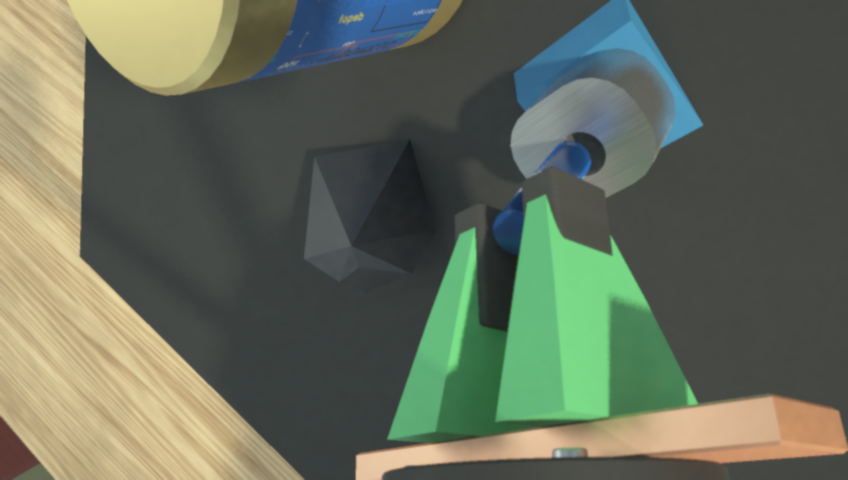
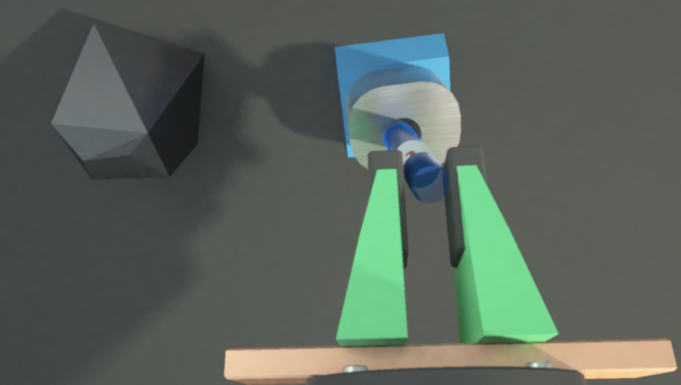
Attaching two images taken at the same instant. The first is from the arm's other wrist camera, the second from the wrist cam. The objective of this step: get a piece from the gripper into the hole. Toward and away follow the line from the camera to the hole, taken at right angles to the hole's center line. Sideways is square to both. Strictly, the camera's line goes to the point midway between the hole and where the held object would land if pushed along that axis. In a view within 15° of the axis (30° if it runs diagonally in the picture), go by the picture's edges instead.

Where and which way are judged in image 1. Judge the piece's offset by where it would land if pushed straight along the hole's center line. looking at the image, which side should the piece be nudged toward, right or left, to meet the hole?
right
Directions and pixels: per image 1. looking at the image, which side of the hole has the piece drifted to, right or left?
left
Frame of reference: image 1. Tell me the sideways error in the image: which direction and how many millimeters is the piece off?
Left, 1.9 mm
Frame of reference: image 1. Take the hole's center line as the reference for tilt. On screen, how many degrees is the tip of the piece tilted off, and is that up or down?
5°, down
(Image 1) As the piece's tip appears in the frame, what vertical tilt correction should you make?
Tip tilted up
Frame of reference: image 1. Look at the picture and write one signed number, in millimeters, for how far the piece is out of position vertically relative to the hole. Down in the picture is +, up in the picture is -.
+0.8 mm
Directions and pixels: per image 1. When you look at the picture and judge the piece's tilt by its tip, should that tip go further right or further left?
The tip should go further right.
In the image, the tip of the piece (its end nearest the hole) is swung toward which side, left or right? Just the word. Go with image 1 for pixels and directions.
left
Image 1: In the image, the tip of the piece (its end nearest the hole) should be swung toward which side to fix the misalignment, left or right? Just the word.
right
